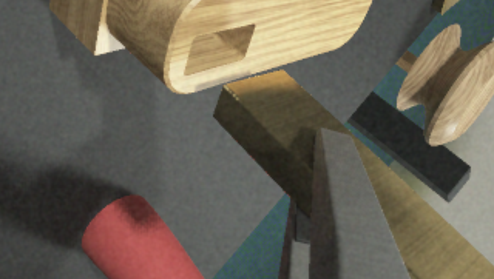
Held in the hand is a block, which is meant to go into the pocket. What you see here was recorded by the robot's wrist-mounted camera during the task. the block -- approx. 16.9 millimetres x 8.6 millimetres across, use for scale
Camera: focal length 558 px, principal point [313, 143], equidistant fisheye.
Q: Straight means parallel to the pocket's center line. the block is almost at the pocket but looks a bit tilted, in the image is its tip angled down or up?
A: its tip is angled up.
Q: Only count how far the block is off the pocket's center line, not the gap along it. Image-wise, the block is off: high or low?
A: Low
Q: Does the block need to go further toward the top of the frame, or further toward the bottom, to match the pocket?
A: Further toward the top
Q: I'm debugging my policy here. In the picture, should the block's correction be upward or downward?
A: Upward
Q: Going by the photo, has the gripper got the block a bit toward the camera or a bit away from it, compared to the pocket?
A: A bit away from the camera, 4.6 mm.
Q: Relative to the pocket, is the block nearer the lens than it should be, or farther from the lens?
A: Farther
